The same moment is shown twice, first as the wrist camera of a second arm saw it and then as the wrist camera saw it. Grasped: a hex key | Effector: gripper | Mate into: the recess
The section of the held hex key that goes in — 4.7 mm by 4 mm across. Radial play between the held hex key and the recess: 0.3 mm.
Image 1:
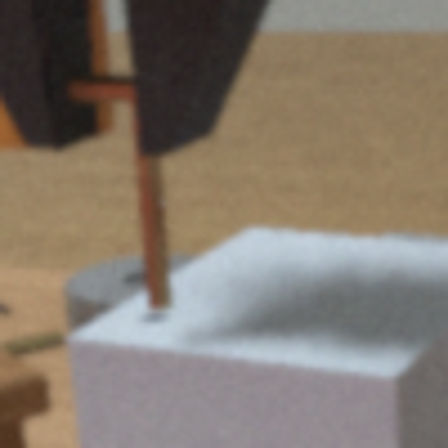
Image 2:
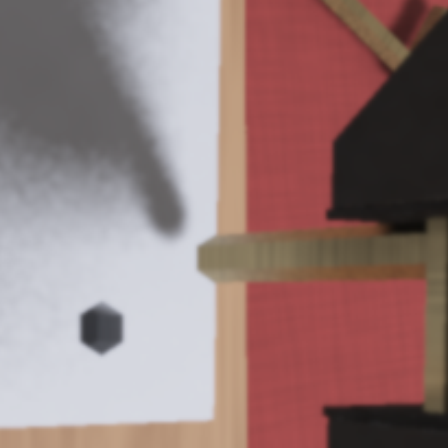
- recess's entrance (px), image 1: (155, 317)
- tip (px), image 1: (160, 307)
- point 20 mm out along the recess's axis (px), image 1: (145, 204)
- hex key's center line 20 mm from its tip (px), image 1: (150, 188)
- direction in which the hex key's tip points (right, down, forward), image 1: [0.05, 0.94, 0.35]
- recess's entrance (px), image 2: (101, 328)
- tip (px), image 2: (212, 259)
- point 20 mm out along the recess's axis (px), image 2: (209, 332)
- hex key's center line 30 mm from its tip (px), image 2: (407, 251)
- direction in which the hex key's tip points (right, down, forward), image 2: [-0.58, -0.02, 0.81]
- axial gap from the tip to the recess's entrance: 6 mm
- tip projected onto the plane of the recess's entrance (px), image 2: (183, 260)
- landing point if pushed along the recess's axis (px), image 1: (163, 339)

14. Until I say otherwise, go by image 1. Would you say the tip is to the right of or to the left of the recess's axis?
right

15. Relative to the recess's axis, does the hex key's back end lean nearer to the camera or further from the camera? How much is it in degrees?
0°

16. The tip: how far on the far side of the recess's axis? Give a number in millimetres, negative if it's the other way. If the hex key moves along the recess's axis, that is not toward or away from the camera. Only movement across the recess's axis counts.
-11

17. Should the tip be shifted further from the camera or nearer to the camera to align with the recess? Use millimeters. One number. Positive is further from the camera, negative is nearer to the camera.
11

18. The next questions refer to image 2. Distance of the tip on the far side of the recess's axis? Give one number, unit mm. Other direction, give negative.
9
